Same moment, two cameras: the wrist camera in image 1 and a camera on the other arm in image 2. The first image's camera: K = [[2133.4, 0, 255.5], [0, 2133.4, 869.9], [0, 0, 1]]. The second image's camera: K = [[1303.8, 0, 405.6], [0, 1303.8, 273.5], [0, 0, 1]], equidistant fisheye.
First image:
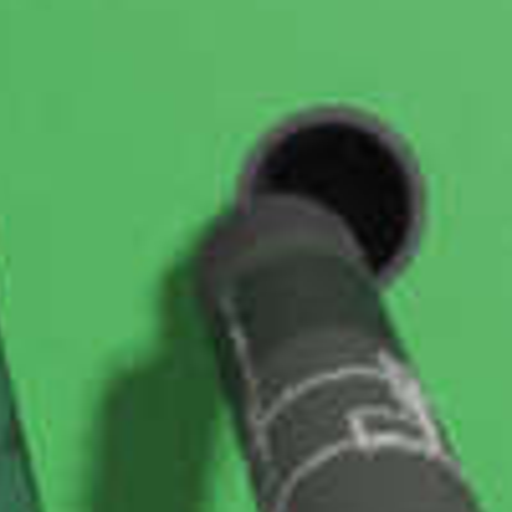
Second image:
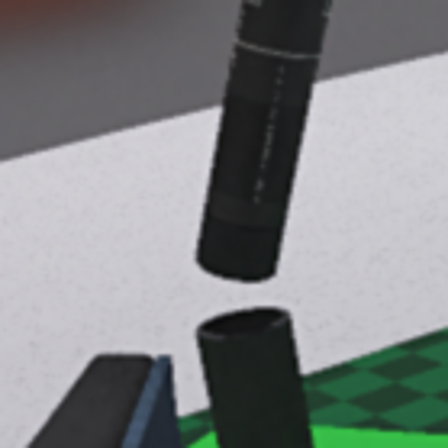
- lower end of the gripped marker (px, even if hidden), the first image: (276, 275)
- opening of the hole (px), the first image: (329, 208)
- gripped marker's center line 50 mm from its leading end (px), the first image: (354, 482)
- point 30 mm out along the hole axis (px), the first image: (317, 214)
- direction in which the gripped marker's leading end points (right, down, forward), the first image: [-0.12, -0.58, 0.81]
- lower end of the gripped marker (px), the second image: (234, 269)
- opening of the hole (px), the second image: (242, 321)
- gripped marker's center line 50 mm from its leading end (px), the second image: (280, 32)
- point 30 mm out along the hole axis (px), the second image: (218, 185)
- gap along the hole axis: 13.4 mm
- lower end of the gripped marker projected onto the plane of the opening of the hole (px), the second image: (246, 331)
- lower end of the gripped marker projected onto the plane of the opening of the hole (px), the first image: (284, 269)

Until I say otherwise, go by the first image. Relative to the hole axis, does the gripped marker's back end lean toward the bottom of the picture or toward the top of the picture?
down

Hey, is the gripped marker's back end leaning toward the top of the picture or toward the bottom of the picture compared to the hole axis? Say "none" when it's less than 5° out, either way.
down

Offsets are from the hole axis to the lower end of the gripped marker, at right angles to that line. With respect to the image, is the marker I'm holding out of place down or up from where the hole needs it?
down

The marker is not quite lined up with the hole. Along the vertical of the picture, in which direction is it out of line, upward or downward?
Downward

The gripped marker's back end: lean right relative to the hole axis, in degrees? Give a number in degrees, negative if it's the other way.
11

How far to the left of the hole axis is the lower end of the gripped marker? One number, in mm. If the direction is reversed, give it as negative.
4.9

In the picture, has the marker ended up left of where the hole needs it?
Yes
